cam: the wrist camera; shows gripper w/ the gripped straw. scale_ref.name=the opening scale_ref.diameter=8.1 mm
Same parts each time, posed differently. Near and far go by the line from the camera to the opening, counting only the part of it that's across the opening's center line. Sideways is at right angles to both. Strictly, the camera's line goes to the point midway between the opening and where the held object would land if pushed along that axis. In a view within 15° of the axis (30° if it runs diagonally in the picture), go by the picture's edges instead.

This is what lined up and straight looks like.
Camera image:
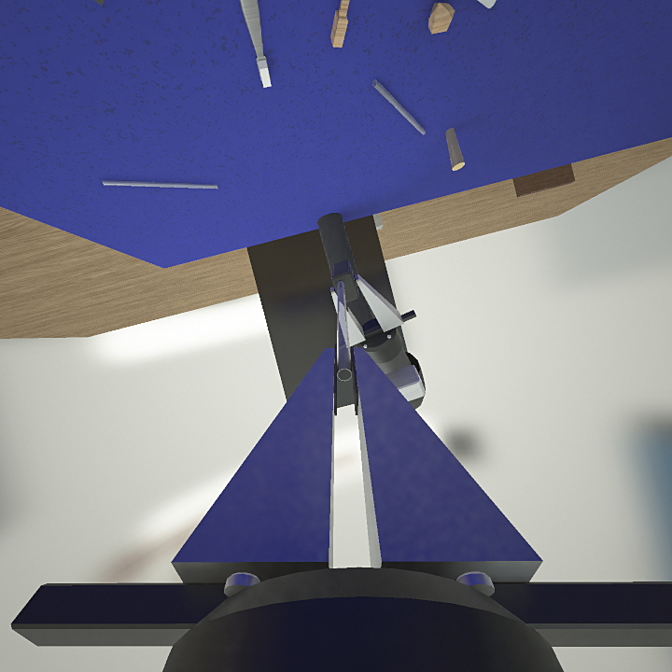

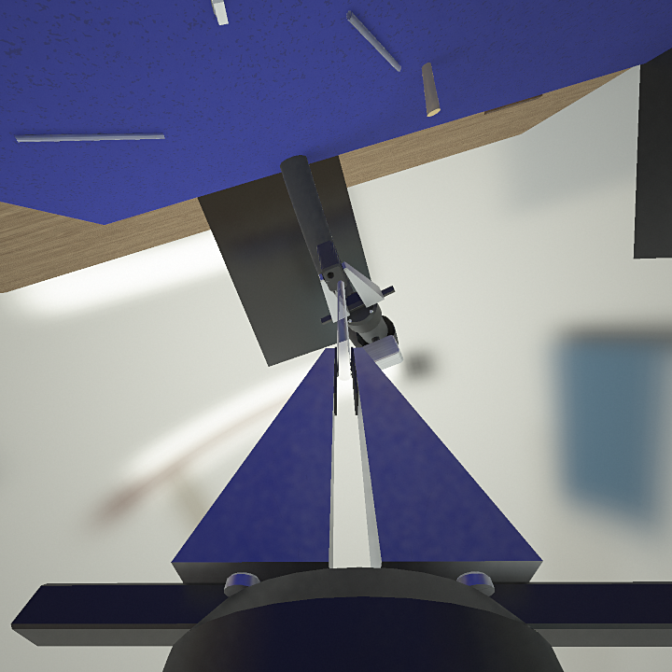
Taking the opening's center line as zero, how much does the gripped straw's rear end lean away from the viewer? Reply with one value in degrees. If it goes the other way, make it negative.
-16
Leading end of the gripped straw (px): (340, 283)
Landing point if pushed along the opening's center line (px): (337, 273)
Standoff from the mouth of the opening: 22.8 mm

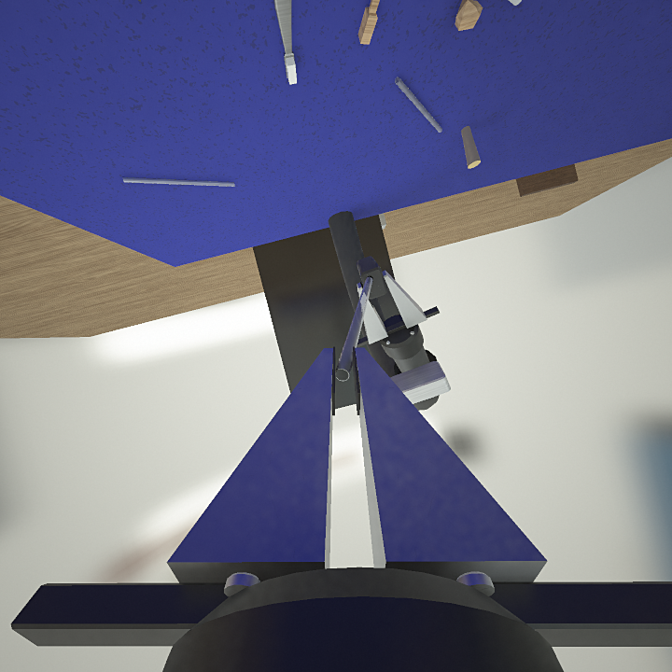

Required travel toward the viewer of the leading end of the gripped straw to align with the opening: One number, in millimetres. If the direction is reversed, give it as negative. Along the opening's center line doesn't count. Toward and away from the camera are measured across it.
-1.2
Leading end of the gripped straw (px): (369, 280)
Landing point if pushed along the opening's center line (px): (368, 278)

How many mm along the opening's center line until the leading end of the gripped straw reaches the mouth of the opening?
Unclear from this far: about 0 to 25 mm. A closer look would settle it.

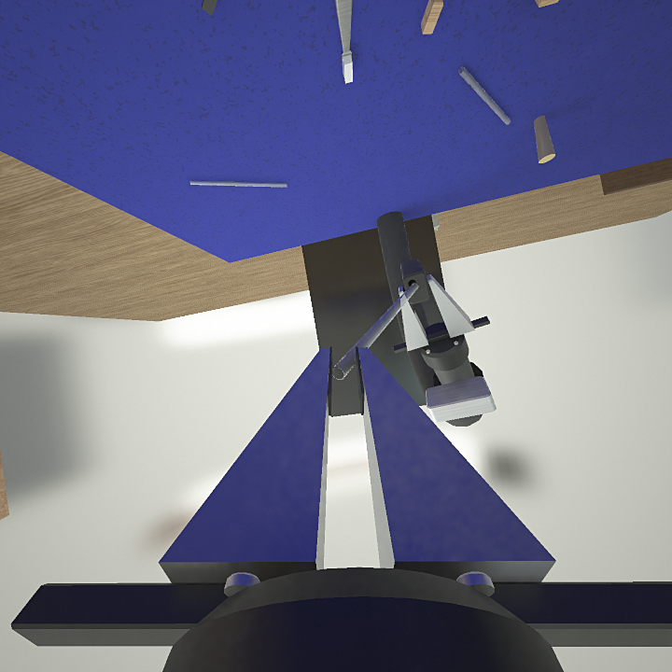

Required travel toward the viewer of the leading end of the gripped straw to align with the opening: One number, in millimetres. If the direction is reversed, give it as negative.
2.7
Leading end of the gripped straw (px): (414, 286)
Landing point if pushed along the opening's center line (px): (414, 285)

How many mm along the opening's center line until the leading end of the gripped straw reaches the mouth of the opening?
Unclear from this far: about 0 to 22 mm. A closer look would settle it.

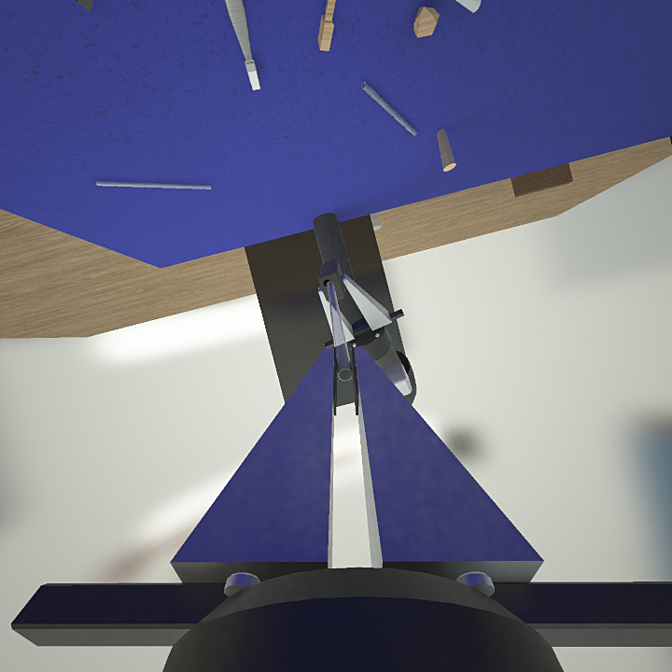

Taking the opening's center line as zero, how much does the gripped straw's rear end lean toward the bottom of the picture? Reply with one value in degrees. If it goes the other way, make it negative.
0

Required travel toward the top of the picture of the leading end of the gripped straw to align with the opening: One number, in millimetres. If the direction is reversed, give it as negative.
-0.2
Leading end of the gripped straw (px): (330, 284)
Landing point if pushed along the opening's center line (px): (330, 283)

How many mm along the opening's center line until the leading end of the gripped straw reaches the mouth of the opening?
Unclear when looking along the axis: about 0 to 24 mm. A look from the side would settle it.

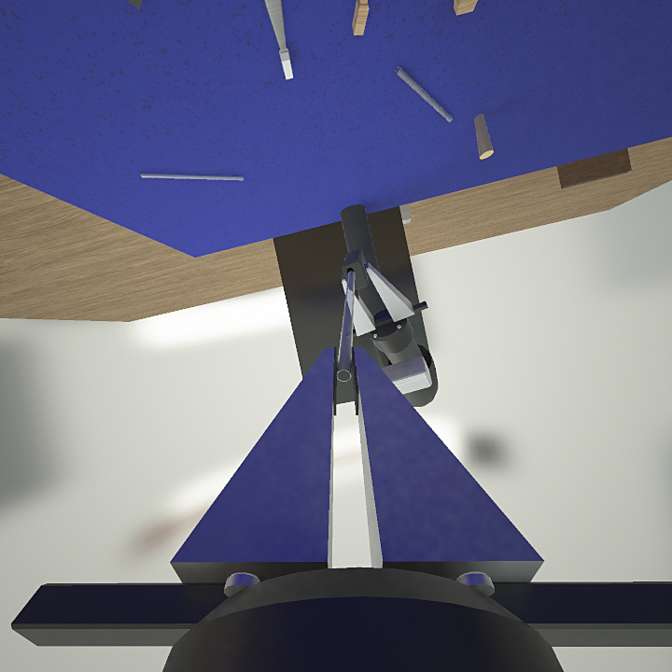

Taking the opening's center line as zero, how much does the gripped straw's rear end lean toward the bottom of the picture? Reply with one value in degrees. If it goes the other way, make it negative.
3

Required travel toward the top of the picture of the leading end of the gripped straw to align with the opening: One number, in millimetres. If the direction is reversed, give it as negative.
-0.3
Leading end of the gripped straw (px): (351, 274)
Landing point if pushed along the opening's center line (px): (352, 271)

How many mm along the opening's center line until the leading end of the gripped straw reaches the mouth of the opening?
Unclear when looking along the axis: about 3 to 32 mm. A look from the side would settle it.

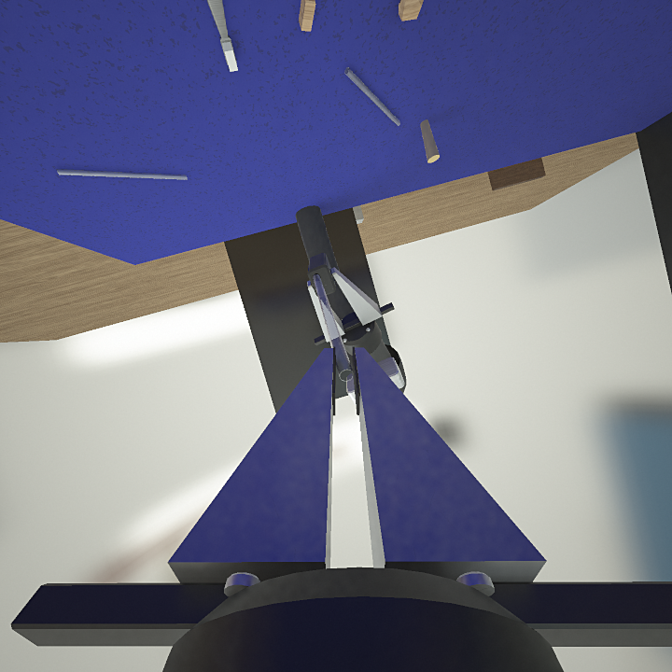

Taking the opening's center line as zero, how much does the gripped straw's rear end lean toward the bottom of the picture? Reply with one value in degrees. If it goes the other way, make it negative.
2

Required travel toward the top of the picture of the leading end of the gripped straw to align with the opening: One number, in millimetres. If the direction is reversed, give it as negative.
0.0
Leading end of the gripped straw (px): (316, 277)
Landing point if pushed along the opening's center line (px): (316, 277)

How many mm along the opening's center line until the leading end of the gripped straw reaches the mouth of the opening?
Unclear when looking along the axis: about 0 to 19 mm. A look from the side would settle it.

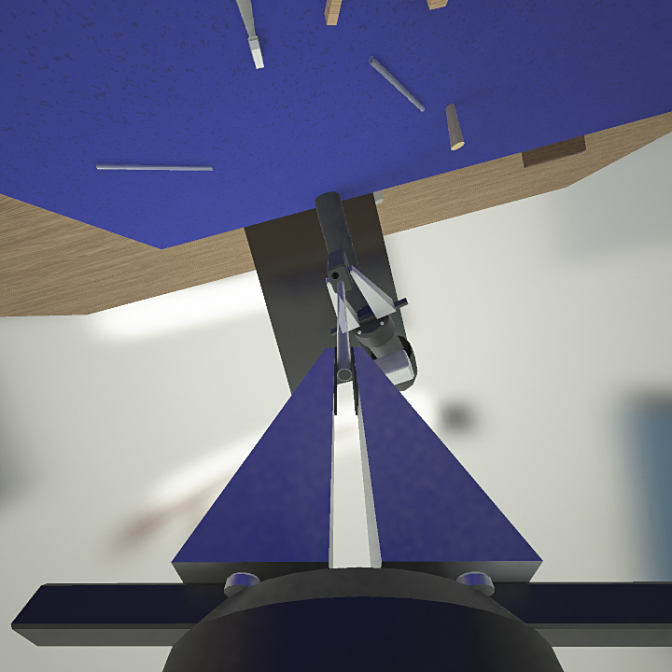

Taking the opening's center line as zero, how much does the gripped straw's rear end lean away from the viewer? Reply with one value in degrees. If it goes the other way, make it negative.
-5

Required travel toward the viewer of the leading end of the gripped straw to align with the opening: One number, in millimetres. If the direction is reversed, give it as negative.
2.8
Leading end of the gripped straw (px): (340, 283)
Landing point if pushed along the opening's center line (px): (340, 278)

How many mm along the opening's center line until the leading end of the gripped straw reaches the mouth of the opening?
Unclear from this far: about 8 to 38 mm. A closer look would settle it.
